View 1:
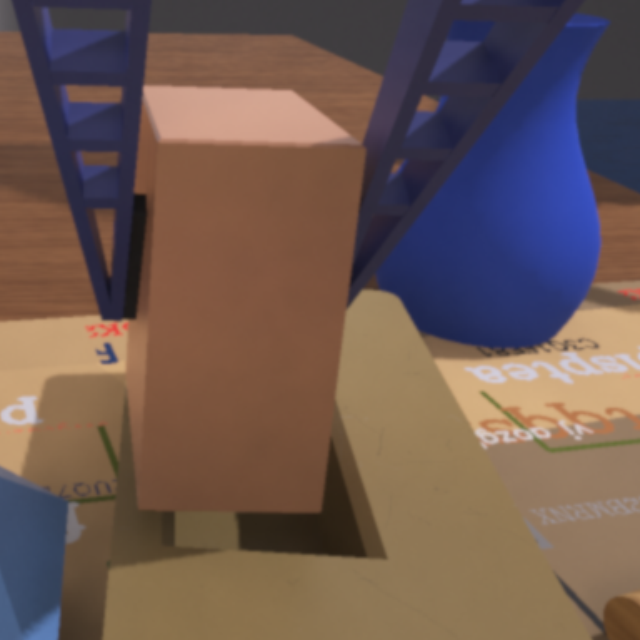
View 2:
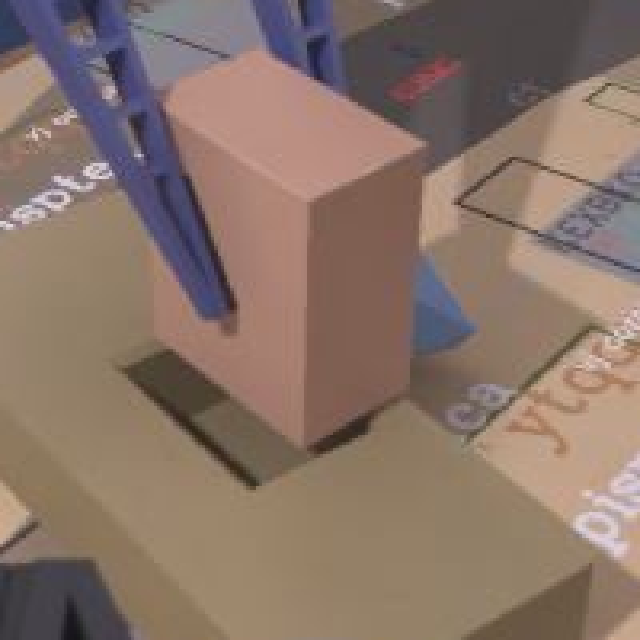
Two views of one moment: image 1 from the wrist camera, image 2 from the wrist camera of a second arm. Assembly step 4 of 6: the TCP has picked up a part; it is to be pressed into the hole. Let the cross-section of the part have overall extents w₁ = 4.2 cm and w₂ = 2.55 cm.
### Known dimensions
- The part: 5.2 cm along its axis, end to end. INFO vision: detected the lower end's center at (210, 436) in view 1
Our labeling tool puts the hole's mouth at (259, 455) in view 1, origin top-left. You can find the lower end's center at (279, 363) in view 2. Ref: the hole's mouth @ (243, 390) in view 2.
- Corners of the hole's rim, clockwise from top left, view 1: (174, 384), (322, 392), (370, 549), (176, 537)
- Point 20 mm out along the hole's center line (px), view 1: (270, 343)
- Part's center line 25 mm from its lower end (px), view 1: (222, 290)
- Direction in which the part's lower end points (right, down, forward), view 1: [-0.04, 0.95, 0.32]
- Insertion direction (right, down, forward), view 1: [-0.03, 0.93, 0.36]
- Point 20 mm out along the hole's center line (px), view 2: (240, 301)
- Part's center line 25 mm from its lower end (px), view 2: (280, 253)
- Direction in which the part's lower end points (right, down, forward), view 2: [0.02, 0.75, 0.66]
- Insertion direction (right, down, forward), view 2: [0.04, 0.78, 0.63]
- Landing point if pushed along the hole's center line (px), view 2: (279, 375)
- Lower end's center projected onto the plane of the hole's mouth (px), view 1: (209, 451)
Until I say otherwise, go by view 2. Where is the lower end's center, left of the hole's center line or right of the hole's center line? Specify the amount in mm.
Right, 6.8 mm
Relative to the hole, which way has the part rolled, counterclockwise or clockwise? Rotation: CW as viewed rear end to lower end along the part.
Counterclockwise
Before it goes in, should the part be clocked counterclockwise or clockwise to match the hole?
clockwise
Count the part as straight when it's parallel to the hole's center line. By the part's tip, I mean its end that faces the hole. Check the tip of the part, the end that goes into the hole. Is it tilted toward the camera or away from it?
Away from it
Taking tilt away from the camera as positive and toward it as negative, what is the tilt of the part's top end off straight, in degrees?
-2°
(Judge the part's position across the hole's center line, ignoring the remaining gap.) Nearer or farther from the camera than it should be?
farther
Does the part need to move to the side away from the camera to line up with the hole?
No
